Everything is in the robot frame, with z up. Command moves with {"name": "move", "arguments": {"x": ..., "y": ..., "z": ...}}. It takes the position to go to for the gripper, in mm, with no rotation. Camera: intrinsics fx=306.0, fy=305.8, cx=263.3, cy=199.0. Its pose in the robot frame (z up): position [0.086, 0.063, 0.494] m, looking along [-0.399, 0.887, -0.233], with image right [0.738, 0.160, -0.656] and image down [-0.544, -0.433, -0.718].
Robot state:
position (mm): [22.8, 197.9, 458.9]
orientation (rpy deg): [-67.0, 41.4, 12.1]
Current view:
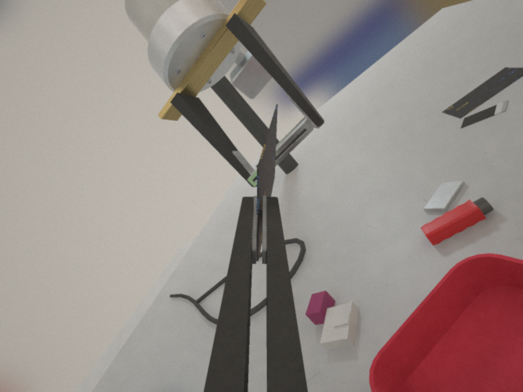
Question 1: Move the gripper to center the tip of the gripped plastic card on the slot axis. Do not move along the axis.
{"name": "move", "arguments": {"x": 16.1, "y": 197.3, "z": 449.8}}

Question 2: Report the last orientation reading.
[-67.0, 41.4, 12.1]

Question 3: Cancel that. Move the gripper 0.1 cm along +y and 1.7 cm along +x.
{"name": "move", "arguments": {"x": 39.8, "y": 198.9, "z": 458.9}}
